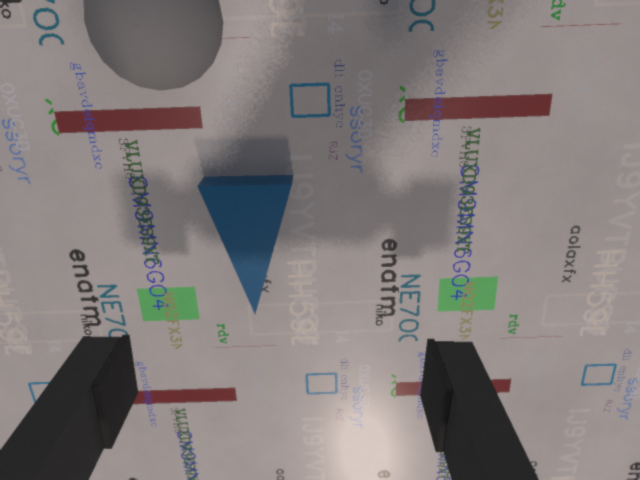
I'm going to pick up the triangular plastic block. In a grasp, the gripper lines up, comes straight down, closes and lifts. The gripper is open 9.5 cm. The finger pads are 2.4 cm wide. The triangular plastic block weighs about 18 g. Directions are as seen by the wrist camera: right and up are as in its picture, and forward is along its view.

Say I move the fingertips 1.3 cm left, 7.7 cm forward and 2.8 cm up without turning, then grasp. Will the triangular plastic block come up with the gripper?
Yes.

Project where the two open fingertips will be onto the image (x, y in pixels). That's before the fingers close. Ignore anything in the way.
(166, 265) and (364, 269)

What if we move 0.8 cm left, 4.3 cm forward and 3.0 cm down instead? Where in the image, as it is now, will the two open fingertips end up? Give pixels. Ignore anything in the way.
(154, 411) and (384, 414)

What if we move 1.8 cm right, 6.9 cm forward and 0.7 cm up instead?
(226, 313) and (431, 316)

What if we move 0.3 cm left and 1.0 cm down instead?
(126, 393) and (415, 396)

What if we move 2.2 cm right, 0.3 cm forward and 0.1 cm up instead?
(204, 358) and (487, 362)
